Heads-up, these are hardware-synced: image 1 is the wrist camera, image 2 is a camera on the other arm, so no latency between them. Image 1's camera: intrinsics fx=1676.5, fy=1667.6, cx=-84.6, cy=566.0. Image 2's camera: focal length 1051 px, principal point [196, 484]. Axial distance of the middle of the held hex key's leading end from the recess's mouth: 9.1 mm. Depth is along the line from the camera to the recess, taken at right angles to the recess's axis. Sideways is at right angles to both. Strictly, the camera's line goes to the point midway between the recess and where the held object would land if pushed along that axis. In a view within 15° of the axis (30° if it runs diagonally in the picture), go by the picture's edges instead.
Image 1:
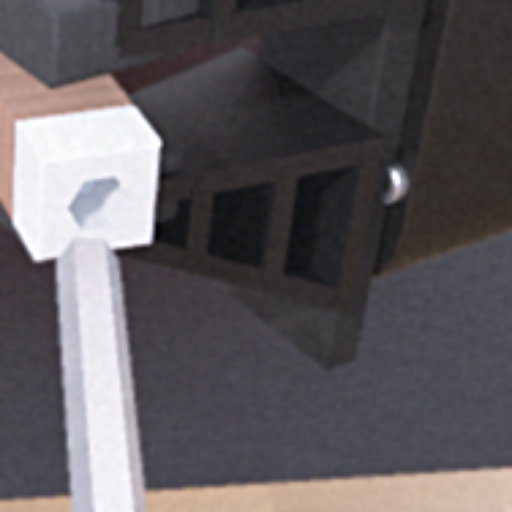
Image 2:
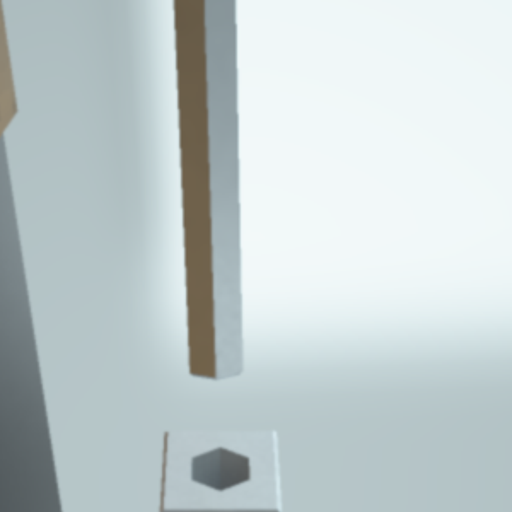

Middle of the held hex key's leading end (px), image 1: [87, 258]
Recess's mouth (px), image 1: [98, 203]
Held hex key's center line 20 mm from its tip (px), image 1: [98, 382]
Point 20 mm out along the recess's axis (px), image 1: [167, 308]
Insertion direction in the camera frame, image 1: [-0.25, -0.65, 0.72]
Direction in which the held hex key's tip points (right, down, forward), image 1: [0.02, -0.69, 0.72]
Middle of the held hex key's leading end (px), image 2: [216, 370]
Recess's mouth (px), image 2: [220, 468]
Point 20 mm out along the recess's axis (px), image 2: [220, 298]
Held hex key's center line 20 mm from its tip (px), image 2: [210, 160]
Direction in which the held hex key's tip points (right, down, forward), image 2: [0.04, 0.90, 0.44]
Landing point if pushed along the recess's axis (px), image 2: [216, 441]
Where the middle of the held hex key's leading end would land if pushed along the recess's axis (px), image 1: [58, 212]

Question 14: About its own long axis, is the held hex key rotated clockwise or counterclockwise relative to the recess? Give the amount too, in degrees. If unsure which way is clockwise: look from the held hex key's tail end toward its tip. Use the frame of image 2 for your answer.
0 deg

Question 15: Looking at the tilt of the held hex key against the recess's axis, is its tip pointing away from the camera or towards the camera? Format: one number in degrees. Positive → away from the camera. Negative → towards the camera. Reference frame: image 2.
-16

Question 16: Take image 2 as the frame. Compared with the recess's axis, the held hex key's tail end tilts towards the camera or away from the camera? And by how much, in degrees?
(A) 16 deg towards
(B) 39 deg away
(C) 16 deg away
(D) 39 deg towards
C

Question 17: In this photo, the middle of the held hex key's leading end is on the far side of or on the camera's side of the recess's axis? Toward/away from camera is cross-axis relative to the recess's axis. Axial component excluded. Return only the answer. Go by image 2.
Far side

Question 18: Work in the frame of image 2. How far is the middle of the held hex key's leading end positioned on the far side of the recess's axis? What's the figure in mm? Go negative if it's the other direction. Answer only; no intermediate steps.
4

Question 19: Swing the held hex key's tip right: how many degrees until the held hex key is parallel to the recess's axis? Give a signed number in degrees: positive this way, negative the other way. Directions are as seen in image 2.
-1

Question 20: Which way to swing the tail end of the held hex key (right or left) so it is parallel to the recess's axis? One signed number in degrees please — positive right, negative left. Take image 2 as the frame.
1
